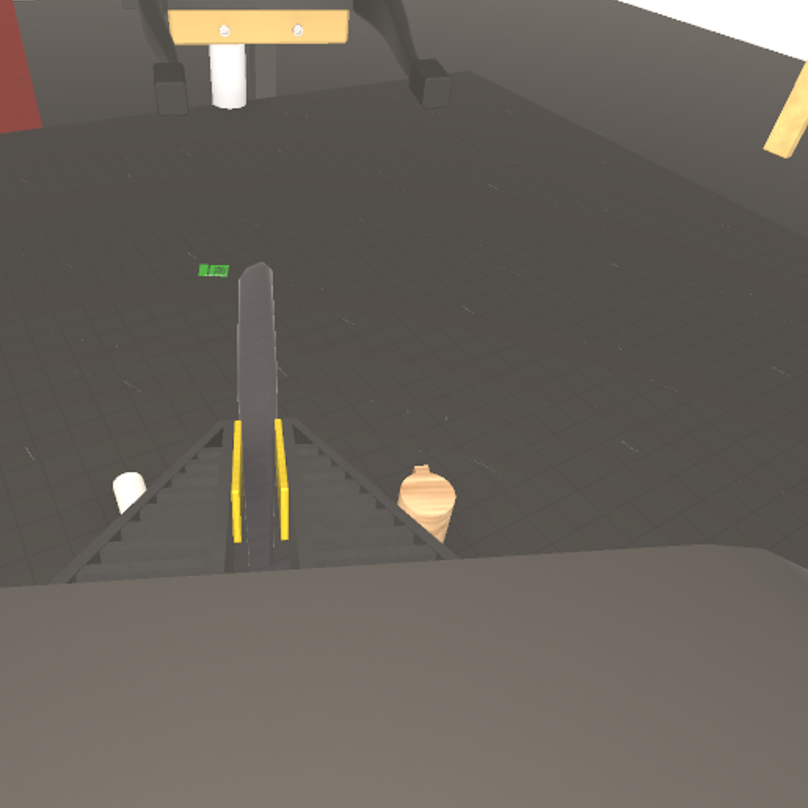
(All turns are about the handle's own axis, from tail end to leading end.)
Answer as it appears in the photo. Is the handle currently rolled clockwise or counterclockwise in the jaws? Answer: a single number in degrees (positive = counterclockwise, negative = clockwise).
29
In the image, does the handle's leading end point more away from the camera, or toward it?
away
